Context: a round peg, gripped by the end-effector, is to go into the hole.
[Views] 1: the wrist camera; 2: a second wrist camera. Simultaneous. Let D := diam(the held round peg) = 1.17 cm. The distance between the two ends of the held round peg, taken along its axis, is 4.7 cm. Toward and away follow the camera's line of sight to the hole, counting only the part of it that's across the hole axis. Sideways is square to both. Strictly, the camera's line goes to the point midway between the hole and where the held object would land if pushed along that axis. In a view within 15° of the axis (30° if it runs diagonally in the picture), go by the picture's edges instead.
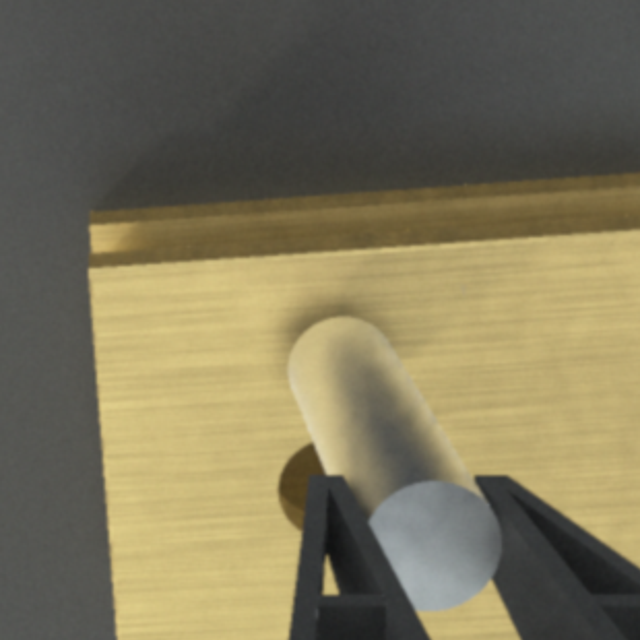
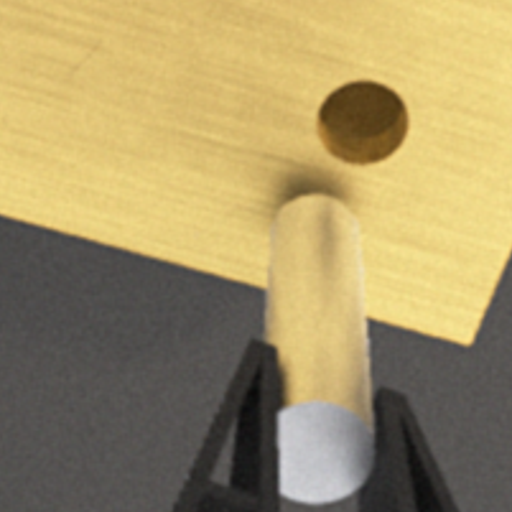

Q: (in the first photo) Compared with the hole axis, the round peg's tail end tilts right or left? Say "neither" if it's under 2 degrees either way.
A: neither
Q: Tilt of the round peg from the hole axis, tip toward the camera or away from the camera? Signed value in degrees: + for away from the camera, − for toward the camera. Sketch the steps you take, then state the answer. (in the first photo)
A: Tip at [341, 368]
30 mm back along its center line: [394, 472]
If it were straight, that would be at [384, 464]
The difference has a component of 11.6 px away from the camera
At about 10.25 px/mm, that's 11.6 / 10.25 = 1.1 mm
Its tail end leans asin(1.1 / 30) = 2° that way, so its tip points toward the camera
Answer: -2
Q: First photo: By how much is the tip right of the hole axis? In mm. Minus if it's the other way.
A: 5.9
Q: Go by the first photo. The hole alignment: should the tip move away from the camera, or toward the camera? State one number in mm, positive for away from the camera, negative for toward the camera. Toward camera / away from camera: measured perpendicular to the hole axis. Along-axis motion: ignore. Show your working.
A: The first photo: tip at [341, 368], hole at [331, 489]
The second photo: tip at [314, 236], hole at [362, 123]
Let g be the gap along the axis, d the offset away from the first photo's camera, and s the offset to the right in the first photo
s ≈ 5.9 mm
In the first photo it looks -12.0 mm out along the axis: 0.37 g + 0.93 d - 0.03 s = -12.0
In the second photo it looks 13.7 mm out along the axis: 0.42 g - 0.9 d - 0.14 s = 13.7
Solving: g = 4.0 mm, d = -14.3 mm
Answer: 14.3
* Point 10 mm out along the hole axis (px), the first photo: [343, 523]
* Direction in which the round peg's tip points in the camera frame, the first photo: [0.00, -0.20, 0.98]
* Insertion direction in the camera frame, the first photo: [0.03, -0.18, 0.98]
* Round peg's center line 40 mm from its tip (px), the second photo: [315, 414]
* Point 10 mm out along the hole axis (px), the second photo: [367, 157]
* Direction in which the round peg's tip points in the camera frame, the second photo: [-0.02, -0.30, 0.95]
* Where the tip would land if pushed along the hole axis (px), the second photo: [314, 220]
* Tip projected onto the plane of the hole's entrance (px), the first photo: [336, 357]
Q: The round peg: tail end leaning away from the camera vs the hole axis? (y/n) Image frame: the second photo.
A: No
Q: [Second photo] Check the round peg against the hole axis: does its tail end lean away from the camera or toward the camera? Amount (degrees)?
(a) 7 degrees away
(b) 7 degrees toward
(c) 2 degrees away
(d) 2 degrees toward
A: d
